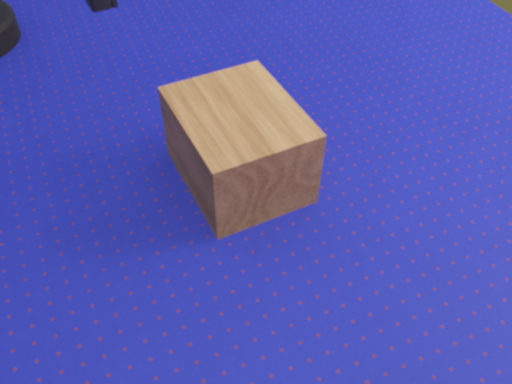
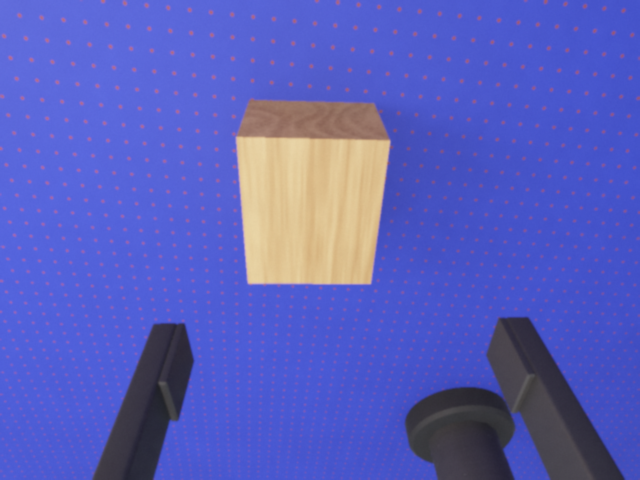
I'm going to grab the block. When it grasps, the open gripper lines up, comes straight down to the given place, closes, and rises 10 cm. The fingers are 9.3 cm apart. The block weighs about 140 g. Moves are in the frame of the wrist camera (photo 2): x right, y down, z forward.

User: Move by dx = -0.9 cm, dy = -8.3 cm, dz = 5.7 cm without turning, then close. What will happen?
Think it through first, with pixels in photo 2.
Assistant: Open fingertips: [209, 121] and [419, 120]
Their height above the table: 3.0 cm
Way in: clear.
The fingers overlap it by 1.9 cm from their tips.
Width at the pads: 6.2 cm
Once gripped, the pads press on it head-on.
Weight: about 140 g
Center of mass: [310, 193], 3.7 cm horizontally from the middle of where it's gripped
The pads can hold that.
Answer: It's held firmly, and lifts cleanly.
